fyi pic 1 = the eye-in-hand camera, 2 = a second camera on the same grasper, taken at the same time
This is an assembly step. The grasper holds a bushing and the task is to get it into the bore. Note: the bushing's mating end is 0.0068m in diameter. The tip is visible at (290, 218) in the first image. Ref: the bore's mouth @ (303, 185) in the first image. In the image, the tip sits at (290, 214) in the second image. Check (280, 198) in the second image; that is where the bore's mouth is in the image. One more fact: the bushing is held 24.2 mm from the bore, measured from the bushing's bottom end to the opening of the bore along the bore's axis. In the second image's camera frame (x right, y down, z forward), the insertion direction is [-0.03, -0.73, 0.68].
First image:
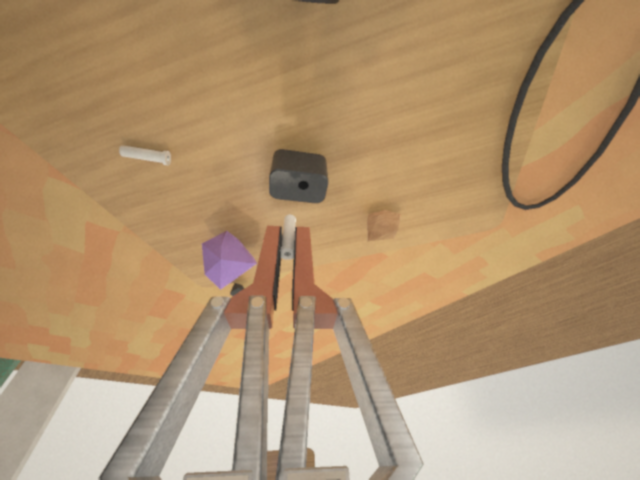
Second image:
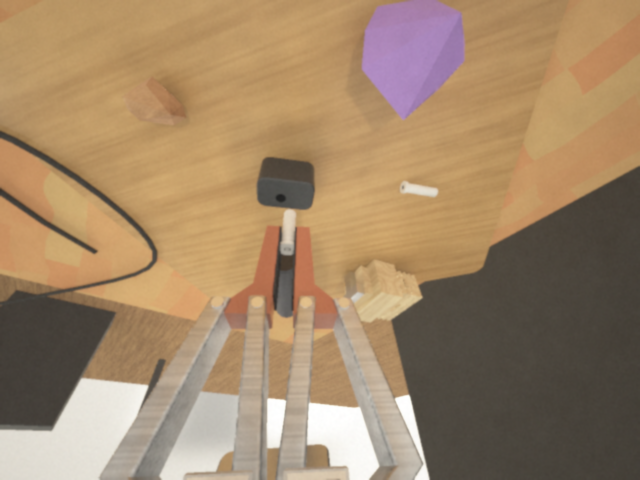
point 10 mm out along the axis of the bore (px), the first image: (303, 194)
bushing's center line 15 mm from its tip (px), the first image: (288, 237)
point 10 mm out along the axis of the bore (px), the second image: (279, 207)
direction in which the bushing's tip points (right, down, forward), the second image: [-0.03, -0.73, 0.68]
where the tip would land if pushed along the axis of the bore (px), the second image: (291, 189)
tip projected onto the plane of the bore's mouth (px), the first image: (291, 194)
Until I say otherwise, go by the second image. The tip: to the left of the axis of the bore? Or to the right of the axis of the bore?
right
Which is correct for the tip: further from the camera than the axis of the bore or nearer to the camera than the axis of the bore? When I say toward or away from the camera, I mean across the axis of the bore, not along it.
nearer
